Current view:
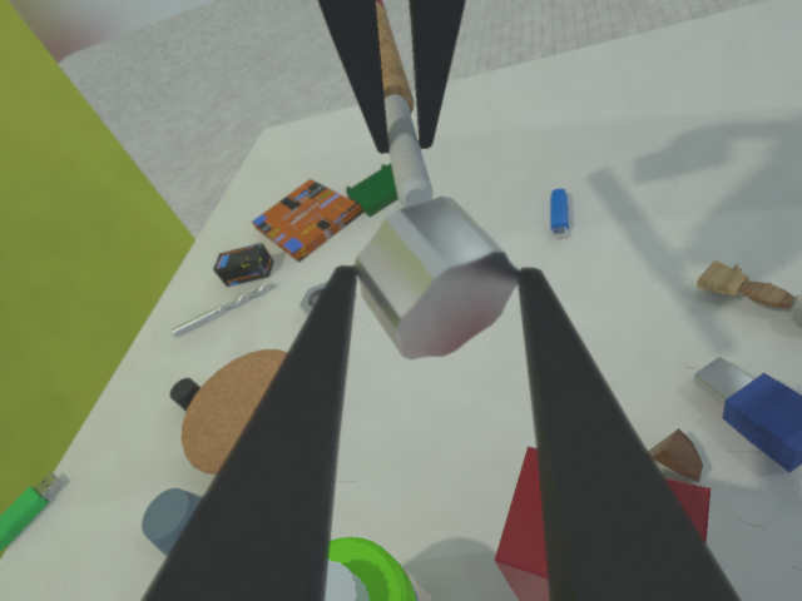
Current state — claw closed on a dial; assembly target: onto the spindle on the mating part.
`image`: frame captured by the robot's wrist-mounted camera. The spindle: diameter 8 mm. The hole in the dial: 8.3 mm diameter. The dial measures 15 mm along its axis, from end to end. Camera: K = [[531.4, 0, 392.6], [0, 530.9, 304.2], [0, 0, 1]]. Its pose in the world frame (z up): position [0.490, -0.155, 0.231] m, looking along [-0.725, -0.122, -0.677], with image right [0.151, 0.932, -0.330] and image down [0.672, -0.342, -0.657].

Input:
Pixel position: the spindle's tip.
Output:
(416, 198)
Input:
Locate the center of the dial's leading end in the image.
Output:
(412, 252)
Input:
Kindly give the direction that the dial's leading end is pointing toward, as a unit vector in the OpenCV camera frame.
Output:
[-0.49, -0.67, 0.56]
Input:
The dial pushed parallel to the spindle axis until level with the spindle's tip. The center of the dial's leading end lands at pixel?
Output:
(394, 167)
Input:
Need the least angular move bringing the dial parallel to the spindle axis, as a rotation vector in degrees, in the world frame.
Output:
[-1, -13, -20]
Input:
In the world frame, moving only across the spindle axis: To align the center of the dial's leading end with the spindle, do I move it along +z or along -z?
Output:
-z
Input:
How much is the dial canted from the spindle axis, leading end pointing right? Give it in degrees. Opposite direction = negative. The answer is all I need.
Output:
-21.2
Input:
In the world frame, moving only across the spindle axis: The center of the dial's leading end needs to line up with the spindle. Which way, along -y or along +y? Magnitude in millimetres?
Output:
2.0 mm +y
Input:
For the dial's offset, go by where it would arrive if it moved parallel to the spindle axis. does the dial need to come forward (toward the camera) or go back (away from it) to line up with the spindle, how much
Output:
back, 9.0 mm
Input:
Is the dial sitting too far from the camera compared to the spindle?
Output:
No
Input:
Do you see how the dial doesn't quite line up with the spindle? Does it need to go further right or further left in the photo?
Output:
It needs to go further right.
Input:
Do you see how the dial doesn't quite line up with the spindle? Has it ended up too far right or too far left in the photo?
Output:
It's ended up too far left.
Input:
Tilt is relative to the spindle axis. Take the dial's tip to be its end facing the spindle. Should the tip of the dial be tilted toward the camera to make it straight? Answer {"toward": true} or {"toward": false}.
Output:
{"toward": false}
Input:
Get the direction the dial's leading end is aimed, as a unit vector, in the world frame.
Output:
[-0.93, -0.29, 0.23]
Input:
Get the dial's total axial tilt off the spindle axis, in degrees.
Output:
23.8
